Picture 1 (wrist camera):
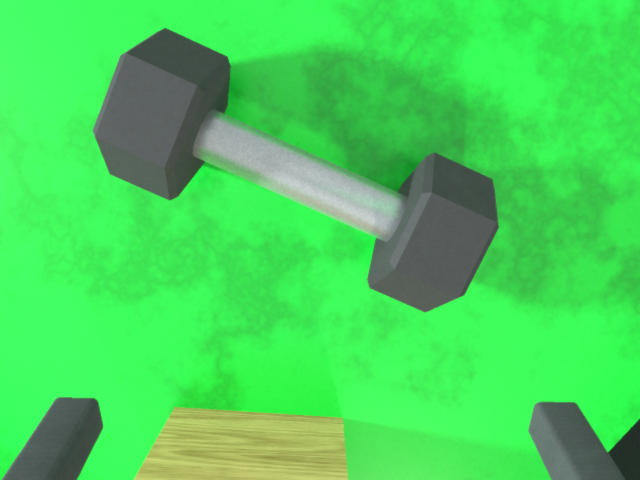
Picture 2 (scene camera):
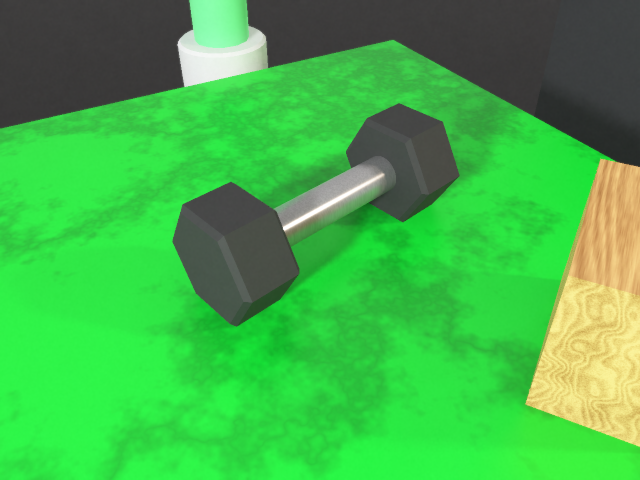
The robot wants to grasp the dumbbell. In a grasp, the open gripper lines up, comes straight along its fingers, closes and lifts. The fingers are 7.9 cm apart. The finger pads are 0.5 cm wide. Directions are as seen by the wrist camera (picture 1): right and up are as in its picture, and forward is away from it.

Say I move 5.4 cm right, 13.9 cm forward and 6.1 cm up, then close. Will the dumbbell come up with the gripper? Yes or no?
No

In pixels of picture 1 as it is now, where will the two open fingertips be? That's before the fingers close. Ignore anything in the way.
[350, 175] and [526, 177]

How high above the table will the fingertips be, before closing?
4.6 cm

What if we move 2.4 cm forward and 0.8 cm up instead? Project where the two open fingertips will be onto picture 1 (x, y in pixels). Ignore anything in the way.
[145, 344] and [488, 347]
